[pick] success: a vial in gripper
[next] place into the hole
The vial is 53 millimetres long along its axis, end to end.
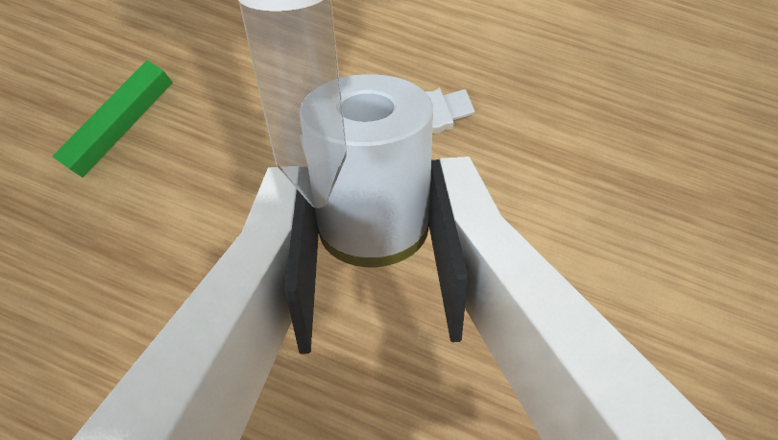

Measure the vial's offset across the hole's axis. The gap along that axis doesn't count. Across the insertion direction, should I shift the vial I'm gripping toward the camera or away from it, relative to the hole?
I should shift it away from the camera.
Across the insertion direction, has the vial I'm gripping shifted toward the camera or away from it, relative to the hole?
It has shifted toward the camera.
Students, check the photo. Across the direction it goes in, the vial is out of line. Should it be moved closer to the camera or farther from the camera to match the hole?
Farther
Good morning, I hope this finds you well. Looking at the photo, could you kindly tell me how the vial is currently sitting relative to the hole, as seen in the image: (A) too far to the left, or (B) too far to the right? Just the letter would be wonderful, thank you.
A
